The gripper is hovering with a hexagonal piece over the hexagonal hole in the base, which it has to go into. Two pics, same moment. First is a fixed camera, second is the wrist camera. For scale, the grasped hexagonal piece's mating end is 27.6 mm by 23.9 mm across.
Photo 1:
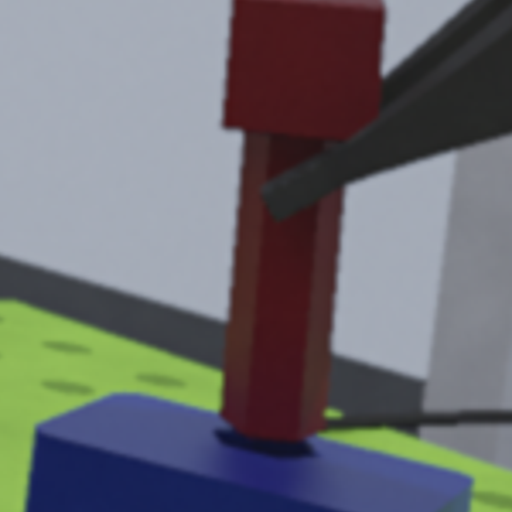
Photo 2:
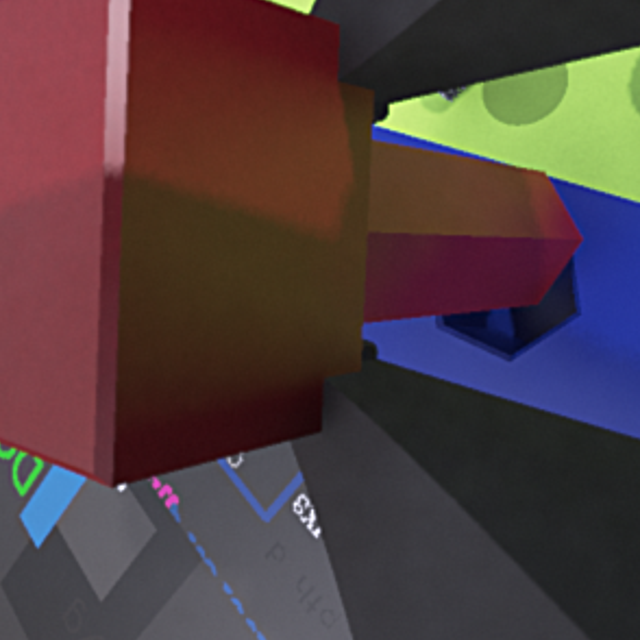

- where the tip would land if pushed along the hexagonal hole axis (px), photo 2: [509, 238]
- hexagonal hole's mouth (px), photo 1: [265, 443]
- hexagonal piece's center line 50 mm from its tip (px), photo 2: [361, 231]
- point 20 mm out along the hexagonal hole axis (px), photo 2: [457, 274]

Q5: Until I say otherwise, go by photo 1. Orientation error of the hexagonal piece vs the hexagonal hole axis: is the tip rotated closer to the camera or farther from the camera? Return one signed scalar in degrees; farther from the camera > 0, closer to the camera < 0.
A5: +5.4

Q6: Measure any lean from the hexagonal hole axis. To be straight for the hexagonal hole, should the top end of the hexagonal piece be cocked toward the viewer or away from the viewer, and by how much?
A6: Away from the viewer, 5.4°

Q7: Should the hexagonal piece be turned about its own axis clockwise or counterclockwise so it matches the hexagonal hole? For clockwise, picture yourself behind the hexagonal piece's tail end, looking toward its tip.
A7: clockwise
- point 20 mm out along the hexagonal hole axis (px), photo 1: [276, 365]
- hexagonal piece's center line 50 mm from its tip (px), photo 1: [287, 238]
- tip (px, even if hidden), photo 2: [504, 236]
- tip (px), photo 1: [271, 427]

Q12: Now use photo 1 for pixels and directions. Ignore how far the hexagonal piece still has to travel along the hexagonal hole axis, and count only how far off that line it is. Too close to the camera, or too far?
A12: Too far.

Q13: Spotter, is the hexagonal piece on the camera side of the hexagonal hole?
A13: No
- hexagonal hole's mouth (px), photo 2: [499, 281]
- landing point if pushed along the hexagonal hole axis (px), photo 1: [270, 436]

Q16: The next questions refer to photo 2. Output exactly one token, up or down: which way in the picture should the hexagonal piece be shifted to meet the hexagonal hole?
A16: down

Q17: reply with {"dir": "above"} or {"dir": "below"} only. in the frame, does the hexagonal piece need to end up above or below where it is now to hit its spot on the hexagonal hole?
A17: {"dir": "below"}
